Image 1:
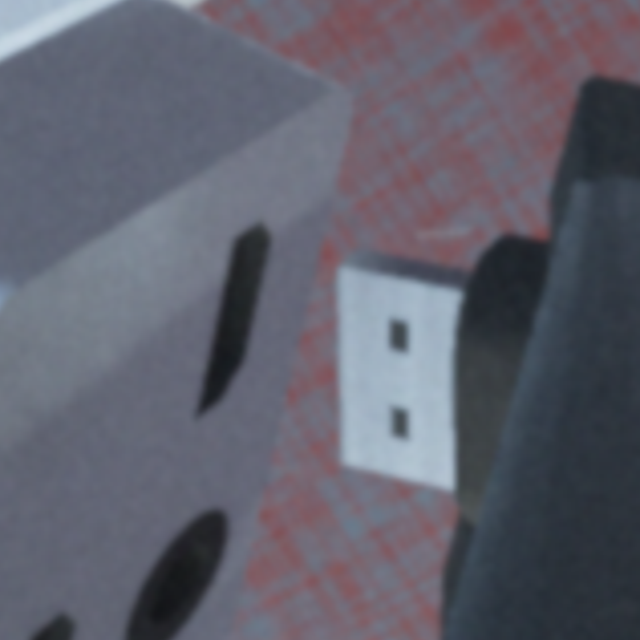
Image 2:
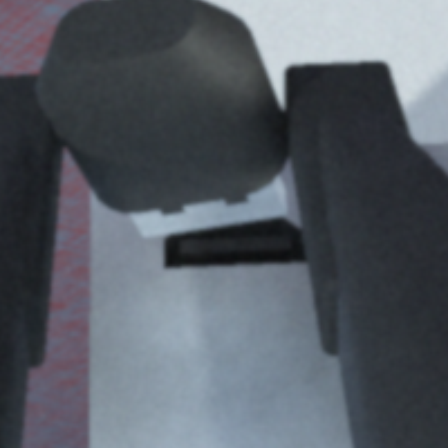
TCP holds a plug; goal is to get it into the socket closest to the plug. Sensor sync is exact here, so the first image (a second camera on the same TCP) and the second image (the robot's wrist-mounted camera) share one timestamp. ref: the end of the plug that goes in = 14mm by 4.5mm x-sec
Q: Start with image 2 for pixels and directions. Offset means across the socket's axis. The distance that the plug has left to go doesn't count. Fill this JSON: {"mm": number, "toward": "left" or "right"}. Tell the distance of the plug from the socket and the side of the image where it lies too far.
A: {"mm": 2, "toward": "left"}

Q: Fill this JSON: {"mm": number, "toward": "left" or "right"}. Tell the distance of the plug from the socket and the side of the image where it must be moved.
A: {"mm": 2, "toward": "right"}

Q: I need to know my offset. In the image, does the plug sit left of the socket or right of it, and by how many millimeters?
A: Left of it, 2 mm

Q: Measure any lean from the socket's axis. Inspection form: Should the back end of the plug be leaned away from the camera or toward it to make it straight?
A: The back end should be leaned 5° toward the camera.

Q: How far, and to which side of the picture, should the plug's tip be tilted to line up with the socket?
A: 15° to the left

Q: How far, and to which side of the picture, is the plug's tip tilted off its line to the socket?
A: 15° to the right
